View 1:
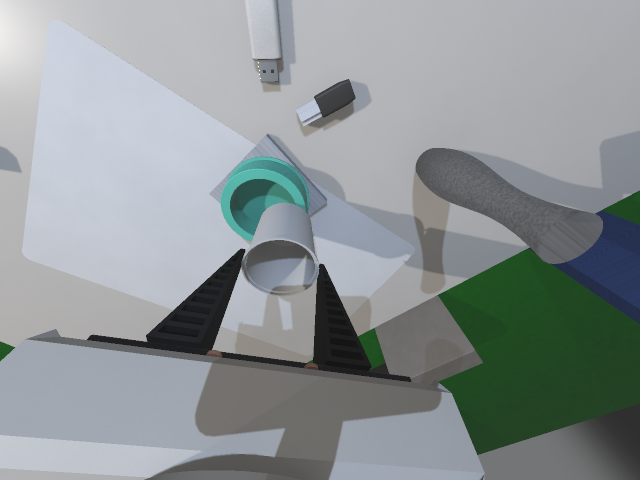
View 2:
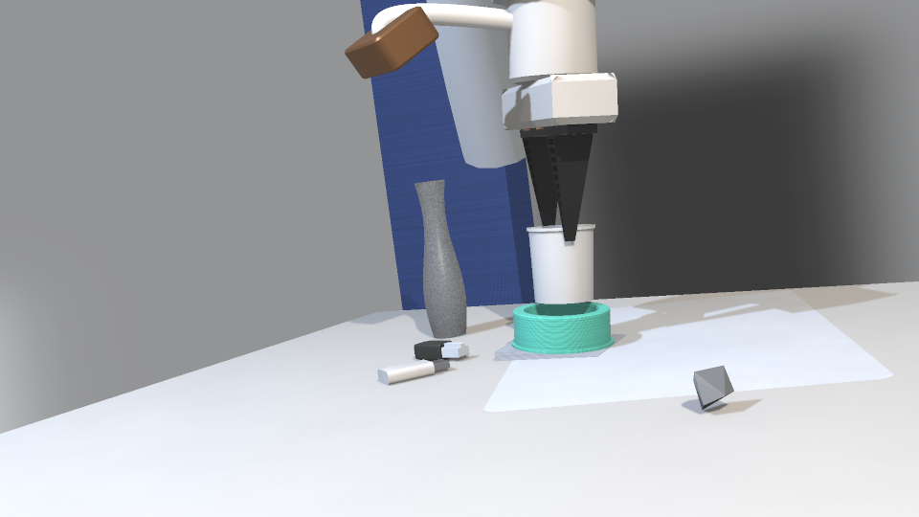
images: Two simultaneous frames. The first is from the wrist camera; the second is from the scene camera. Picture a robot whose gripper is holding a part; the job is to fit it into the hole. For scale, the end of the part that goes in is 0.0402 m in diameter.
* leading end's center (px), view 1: [285, 225]
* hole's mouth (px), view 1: [263, 210]
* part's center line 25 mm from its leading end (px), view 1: [283, 244]
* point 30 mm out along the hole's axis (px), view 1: [255, 231]
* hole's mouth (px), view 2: [561, 308]
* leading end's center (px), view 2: [564, 300]
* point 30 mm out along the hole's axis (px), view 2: [559, 264]
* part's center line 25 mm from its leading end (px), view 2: [562, 264]
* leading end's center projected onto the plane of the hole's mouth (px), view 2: [564, 303]
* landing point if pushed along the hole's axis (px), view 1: [286, 224]
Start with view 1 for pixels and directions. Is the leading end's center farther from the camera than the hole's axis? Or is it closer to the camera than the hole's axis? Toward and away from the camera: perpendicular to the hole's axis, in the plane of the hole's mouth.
farther
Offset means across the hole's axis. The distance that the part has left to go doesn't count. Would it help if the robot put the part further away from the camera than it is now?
No
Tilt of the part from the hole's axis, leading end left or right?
left
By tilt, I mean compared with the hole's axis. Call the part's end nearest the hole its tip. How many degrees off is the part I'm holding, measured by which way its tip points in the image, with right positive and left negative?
-2.8°
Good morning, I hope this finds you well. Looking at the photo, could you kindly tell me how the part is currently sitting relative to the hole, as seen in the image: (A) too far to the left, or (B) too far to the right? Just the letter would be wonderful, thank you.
B
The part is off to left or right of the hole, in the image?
Right
